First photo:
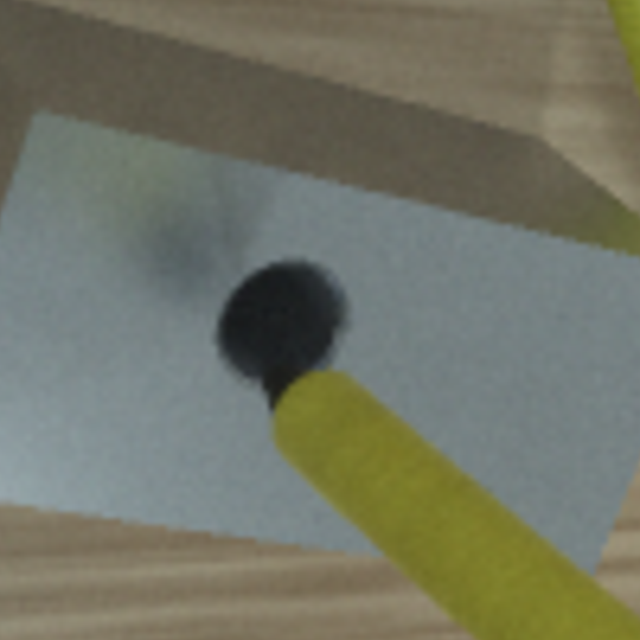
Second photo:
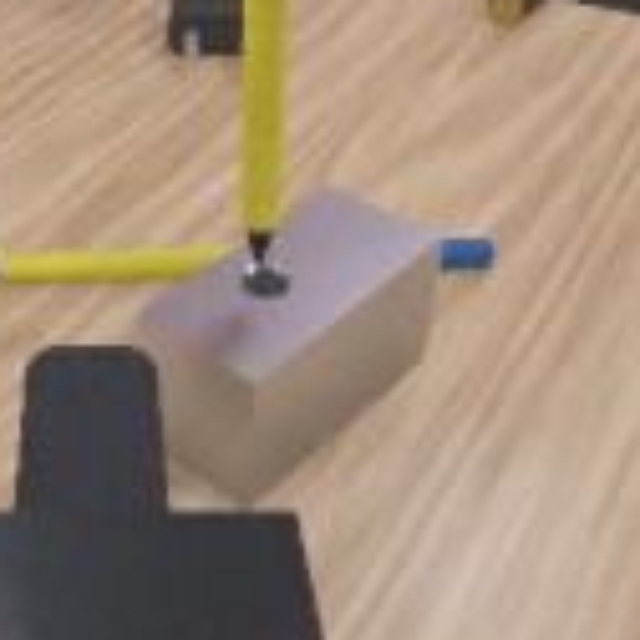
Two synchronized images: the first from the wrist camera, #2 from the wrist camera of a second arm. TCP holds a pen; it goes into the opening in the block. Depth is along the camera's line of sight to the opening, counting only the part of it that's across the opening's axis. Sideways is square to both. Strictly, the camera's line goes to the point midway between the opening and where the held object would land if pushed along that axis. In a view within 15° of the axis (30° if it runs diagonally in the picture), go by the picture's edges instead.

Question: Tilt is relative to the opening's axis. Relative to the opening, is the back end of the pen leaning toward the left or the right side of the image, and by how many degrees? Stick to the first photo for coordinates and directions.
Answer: Toward the right side, 5 degrees
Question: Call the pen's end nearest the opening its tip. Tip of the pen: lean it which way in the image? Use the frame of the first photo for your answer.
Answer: Right
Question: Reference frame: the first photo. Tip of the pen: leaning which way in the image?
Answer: Left
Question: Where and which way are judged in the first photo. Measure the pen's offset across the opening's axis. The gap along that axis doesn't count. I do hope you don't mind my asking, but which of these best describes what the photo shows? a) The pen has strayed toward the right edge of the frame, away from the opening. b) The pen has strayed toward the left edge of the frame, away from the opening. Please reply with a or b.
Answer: b
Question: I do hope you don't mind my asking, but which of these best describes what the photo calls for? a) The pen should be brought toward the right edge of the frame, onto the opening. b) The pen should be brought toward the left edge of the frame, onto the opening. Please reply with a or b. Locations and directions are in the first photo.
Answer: a
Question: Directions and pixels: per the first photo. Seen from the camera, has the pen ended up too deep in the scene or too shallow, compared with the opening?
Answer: Too shallow
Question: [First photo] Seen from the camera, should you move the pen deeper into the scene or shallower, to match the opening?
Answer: Deeper
